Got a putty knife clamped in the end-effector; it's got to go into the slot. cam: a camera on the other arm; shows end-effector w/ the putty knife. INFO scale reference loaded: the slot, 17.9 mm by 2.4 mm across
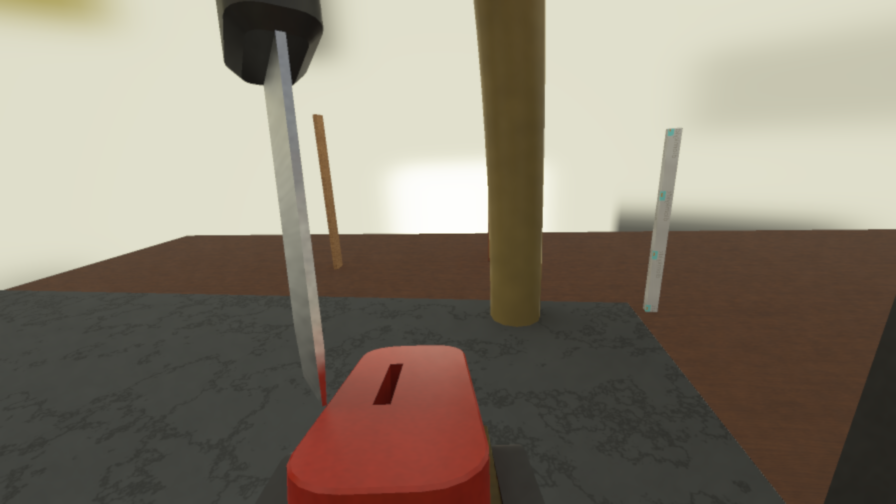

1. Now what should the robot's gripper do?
Tilt the putty knife's back end 5 deg to the right, pivoting on its tip. Turn it 30 deg clockwise, as seen from its back end. Move the putty knife 11.3 mm to the right. Then push it straight in.

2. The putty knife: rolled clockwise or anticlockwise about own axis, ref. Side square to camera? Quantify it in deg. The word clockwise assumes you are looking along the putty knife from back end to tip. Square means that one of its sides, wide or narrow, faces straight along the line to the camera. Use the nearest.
9 deg anticlockwise
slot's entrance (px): (390, 381)
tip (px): (314, 389)
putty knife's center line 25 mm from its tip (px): (292, 220)
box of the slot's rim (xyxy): [372, 363, 403, 405]
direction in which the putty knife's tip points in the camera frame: [0.10, 0.99, 0.06]
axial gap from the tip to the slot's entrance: 0.2 mm
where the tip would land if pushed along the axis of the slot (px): (314, 390)
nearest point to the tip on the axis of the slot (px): (390, 379)
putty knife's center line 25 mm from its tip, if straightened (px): (308, 219)
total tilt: 5 deg
